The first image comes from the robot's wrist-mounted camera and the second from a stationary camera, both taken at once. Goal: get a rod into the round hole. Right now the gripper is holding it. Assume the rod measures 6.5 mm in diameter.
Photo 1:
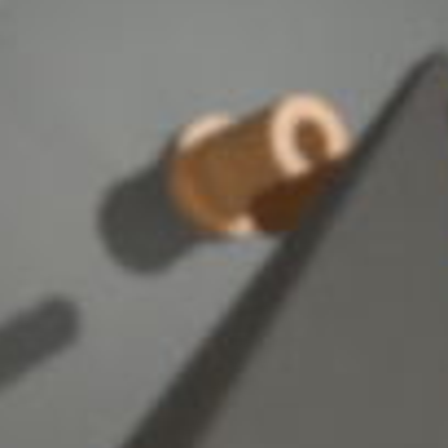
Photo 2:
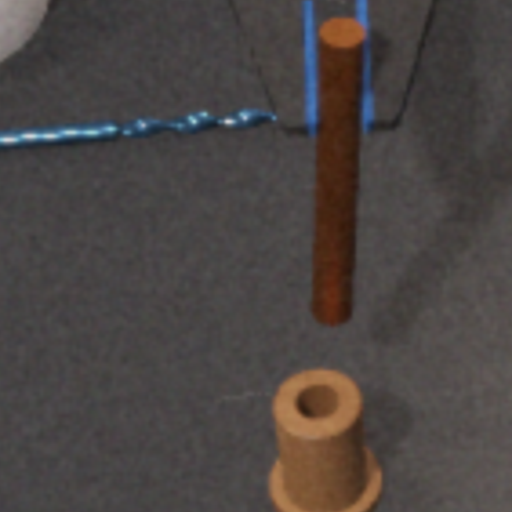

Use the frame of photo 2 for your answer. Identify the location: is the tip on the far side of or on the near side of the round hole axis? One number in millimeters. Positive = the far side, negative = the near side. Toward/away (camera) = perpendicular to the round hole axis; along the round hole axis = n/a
15.3
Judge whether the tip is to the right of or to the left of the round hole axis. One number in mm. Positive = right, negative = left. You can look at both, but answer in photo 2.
3.6
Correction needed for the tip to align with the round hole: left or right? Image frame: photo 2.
left
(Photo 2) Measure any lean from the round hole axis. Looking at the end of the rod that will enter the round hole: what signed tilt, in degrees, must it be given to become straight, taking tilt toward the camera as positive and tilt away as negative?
-2°
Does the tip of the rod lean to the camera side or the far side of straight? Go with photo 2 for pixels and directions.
It leans to the camera side, by 2°.
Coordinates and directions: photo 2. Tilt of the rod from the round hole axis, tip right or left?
left
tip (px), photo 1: (269, 214)
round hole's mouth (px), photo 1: (310, 141)
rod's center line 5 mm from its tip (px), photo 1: (290, 204)
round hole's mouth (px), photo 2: (317, 401)
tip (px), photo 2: (332, 310)
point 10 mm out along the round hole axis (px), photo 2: (312, 358)
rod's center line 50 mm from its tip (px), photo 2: (341, 65)
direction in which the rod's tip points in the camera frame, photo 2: [-0.05, 0.80, 0.60]
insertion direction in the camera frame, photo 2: [0.04, 0.77, 0.64]
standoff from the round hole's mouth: 2.8 mm
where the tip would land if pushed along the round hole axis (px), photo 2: (333, 322)
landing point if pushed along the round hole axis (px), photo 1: (255, 219)
